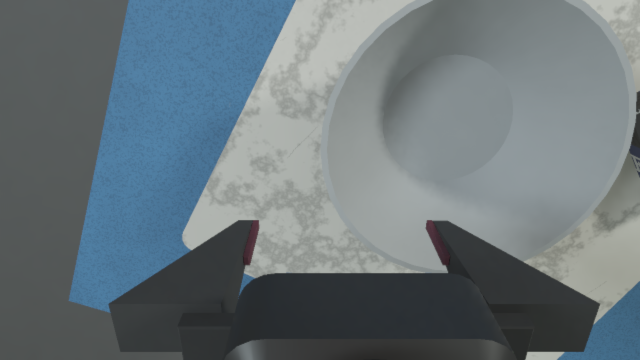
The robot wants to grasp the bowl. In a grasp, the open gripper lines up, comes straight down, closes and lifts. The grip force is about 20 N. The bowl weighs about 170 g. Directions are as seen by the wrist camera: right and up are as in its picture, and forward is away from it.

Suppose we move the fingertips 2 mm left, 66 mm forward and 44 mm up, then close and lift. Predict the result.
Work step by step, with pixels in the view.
Open fingertips: (273, 133) and (393, 133)
Their height above the table: 41 mm
Way in: clear.
The fingers overlap it by 15 mm from their tips.
Width at the pads: 13 mm
Once gripped, the pads press on it about 20° from head-on.
Weight: about 170 g
Center of mass: (456, 130), 74 mm horizontally from the middle of where it's gripped
That's more twist than the pads can resist.
Answer: It swings in the fingers, since they grip too far from its center of mass.

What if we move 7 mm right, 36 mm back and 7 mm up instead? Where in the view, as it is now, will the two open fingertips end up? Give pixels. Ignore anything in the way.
(263, 215) and (475, 215)

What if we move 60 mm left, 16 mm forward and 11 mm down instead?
(127, 244) and (279, 244)
